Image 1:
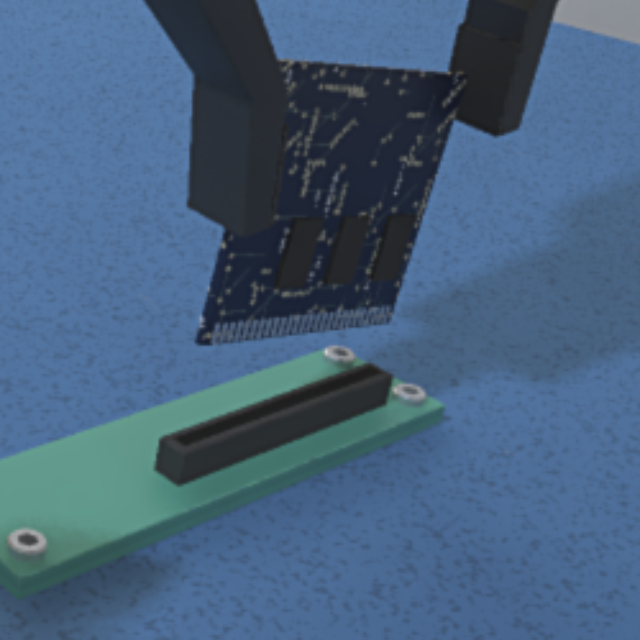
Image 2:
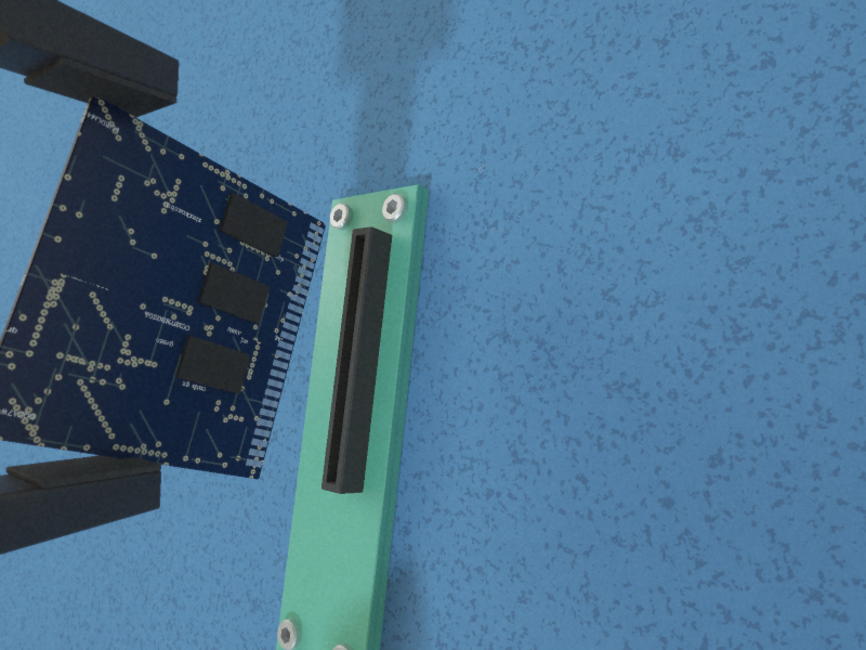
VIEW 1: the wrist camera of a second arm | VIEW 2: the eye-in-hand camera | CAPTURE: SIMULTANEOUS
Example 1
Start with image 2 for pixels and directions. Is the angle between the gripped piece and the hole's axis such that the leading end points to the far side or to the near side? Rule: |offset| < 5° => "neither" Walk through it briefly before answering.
If it were straight, the gripped piece would be seen about 52° from end-on
It's seen about 55° from end-on
Its back end leans 55 - 52 = 3° to the far side, so its leading end points to the near side
=> neither
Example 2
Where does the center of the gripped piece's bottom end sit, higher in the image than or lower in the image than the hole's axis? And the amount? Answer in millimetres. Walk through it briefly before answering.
Leading end at (292, 345), hole at (346, 356)
Gap along the axis ≈ 14.8 mm
Pushed straight in, it lands at (344, 354)
Its miss has a component of 1.3 px toward the top of the picture
Scale that way ≈ 4.44 px/mm
Offset = 1.3 / 4.44 = 0.3 mm
=> 0.3 mm higher
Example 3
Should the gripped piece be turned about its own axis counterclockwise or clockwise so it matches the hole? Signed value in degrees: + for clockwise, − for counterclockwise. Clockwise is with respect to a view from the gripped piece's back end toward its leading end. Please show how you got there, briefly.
Across its leading end, its midline runs from (258, 475) to (323, 227)
Matched to the hole, that would run from (259, 475) to (322, 227)
So it's rolled about 1° clockwise
=> -1
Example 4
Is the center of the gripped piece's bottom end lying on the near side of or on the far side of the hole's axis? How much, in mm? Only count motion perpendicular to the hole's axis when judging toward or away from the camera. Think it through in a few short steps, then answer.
Image 2: leading end at (292, 345), hole at (346, 356)
Image 1: leading end at (298, 333), hole at (283, 403)
Let g be the gap along the axis, d the offset away from image 2's camera, and s the offset downward in image 2
s ≈ -0.3 mm
In image 2 it looks 11.3 mm out along the axis: 0.73 g + 0.68 d = 11.3
In image 1 it looks -0.3 mm across the axis (right is positive): -0.76 d - 0.64 s = -0.3
Solving: g = 14.9 mm, d = 0.6 mm
=> 0.6 mm to the far side
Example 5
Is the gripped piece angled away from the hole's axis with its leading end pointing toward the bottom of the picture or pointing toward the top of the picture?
down
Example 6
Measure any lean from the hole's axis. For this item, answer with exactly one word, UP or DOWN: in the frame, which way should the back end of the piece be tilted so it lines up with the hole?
DOWN
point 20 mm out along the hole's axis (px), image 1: (305, 309)
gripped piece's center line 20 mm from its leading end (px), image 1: (328, 230)
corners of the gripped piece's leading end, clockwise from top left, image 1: (197, 342), (380, 321), (387, 324), (204, 346)
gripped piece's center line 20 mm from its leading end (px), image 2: (206, 315)
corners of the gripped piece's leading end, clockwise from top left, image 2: (321, 228), (325, 227), (260, 475), (256, 474)
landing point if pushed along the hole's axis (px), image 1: (282, 401)
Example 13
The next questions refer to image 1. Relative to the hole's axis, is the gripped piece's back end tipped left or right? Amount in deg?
3° right
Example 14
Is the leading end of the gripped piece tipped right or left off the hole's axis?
left
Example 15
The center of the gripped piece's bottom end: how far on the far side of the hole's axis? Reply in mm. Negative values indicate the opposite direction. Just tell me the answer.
+0.7
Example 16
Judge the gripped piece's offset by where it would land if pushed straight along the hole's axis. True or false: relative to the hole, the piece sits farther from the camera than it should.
True
